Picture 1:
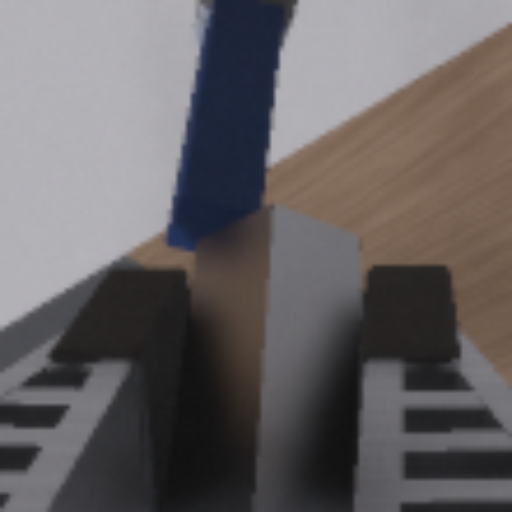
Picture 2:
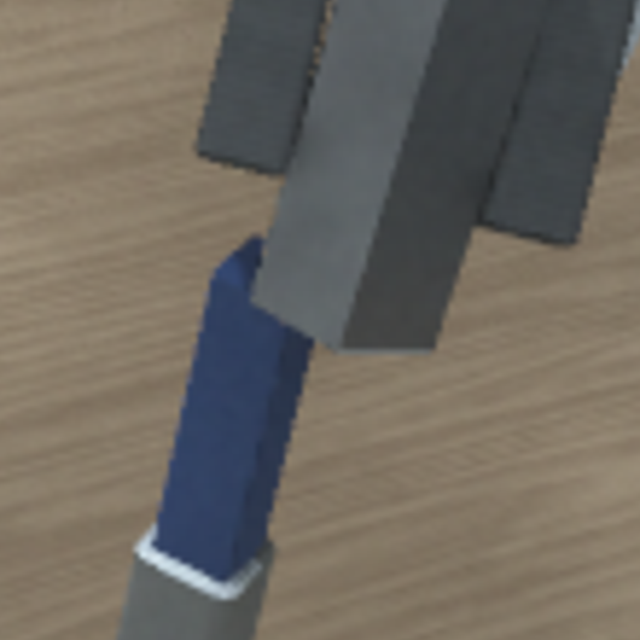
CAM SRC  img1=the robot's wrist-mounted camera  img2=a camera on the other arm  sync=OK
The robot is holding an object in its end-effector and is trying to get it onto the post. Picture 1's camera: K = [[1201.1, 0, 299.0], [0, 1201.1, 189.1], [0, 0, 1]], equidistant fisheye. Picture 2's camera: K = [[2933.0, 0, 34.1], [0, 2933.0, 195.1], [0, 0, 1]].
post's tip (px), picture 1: (212, 230)
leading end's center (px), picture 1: (281, 270)
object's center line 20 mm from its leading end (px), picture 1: (274, 402)
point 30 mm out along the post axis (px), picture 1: (180, 458)
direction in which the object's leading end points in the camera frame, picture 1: [0.03, -0.64, 0.76]
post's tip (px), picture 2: (272, 272)
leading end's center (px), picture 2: (344, 305)
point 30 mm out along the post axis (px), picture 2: (332, 19)
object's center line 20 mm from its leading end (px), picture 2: (399, 128)
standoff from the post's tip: 1.7 mm
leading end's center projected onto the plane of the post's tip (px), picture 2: (341, 318)
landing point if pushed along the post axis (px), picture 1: (282, 259)

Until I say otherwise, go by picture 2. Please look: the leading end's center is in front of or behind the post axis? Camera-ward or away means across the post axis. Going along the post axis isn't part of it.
in front

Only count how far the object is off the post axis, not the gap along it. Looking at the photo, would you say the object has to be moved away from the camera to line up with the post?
Yes

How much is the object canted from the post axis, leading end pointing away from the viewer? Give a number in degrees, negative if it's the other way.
-7.6

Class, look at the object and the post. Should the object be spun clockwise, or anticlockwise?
clockwise

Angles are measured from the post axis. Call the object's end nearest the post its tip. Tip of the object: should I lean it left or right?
Right.

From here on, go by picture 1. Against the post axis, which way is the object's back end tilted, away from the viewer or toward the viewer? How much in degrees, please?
toward, 7.8 degrees

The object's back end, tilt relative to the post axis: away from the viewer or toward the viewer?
toward
